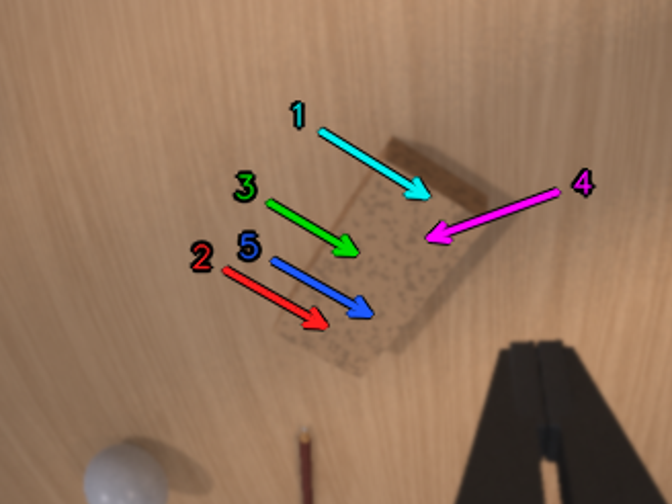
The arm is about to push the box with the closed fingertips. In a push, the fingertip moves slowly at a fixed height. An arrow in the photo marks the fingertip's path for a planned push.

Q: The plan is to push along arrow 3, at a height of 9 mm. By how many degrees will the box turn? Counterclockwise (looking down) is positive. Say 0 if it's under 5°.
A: 0
